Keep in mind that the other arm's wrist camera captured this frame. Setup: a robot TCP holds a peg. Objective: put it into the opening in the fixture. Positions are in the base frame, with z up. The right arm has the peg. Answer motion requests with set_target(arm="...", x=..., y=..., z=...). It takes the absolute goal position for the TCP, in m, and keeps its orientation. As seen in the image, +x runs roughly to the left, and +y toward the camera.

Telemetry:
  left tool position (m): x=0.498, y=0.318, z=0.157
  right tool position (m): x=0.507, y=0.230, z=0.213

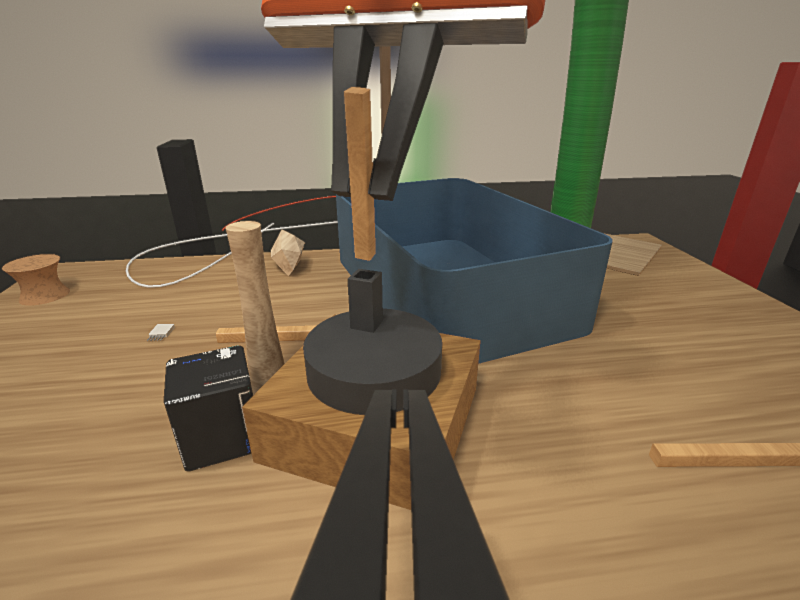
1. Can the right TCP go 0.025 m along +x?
set_target(arm="right", x=0.532, y=0.230, z=0.213)
